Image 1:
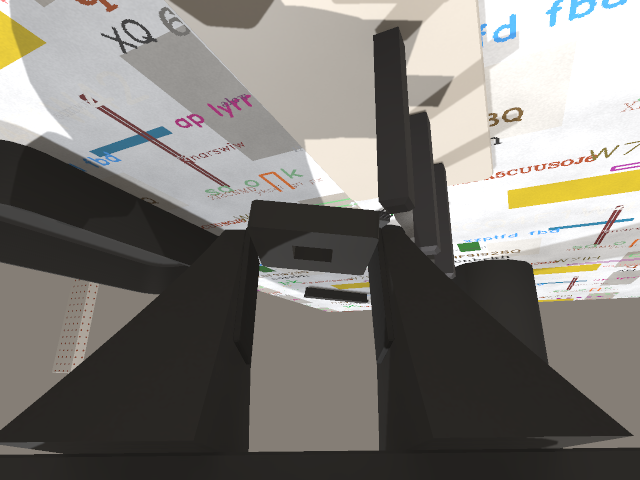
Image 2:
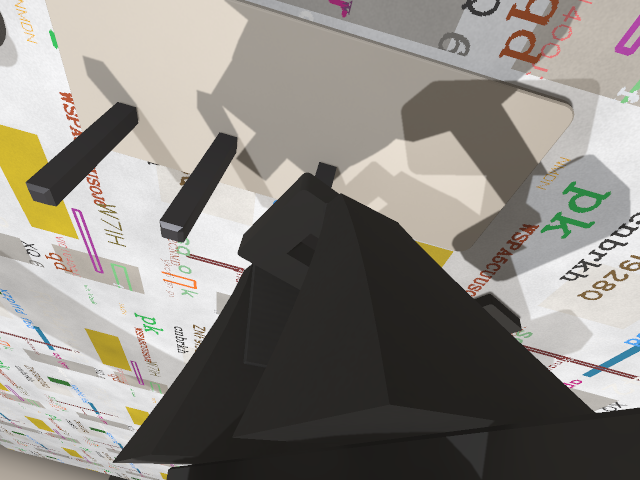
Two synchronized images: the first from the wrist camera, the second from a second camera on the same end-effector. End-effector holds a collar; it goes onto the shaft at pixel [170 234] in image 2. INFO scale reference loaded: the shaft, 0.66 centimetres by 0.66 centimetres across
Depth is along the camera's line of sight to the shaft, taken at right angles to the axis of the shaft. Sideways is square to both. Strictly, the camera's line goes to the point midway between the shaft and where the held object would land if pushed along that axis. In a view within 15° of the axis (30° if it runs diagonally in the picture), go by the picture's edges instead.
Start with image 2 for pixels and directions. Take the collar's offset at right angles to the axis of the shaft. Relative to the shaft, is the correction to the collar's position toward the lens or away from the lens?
Away from the lens

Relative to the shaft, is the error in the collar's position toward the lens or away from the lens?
Toward the lens

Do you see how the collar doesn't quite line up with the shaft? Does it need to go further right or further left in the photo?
It needs to go further left.

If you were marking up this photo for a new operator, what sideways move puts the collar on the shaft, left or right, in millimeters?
Left, 33.7 mm

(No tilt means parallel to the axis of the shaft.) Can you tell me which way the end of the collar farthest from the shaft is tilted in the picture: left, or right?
Right

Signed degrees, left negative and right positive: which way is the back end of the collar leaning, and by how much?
+4°

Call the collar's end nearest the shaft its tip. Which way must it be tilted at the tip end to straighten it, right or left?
right

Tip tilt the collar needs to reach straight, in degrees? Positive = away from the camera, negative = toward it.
-3°

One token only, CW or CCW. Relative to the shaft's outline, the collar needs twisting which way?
CCW

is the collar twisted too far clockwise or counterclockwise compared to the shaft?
clockwise

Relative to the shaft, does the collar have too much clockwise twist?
Yes.
